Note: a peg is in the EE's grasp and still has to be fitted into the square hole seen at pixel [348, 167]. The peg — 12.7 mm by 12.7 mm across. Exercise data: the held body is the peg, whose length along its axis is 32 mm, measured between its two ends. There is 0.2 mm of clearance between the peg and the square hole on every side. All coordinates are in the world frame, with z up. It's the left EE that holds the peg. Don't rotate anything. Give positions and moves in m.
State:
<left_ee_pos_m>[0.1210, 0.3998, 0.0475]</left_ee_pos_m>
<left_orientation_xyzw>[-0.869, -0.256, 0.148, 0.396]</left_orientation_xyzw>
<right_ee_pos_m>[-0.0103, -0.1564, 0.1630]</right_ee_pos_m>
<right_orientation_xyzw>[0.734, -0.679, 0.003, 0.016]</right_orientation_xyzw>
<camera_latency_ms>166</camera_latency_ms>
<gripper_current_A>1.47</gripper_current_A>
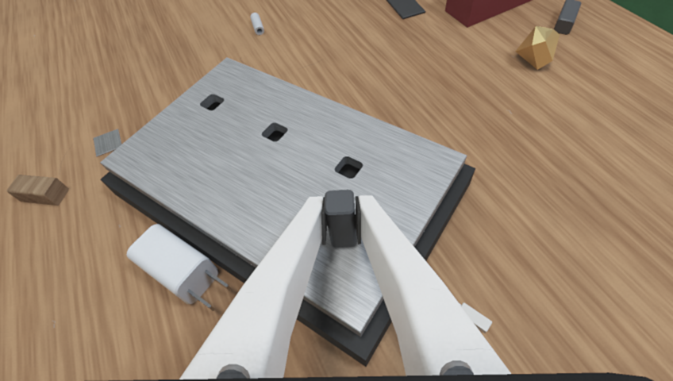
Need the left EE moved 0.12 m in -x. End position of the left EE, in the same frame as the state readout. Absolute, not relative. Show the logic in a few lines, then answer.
Now at [0.1210, 0.3998, 0.0475]
Move by [-0.1200, 0.0000, 0.0000]
x: 0.1210 - 0.1200 = 0.0010
y: 0.3998 + 0.0000 = 0.3998
z: 0.0475 + 0.0000 = 0.0475
Answer: [0.0010, 0.3998, 0.0475]
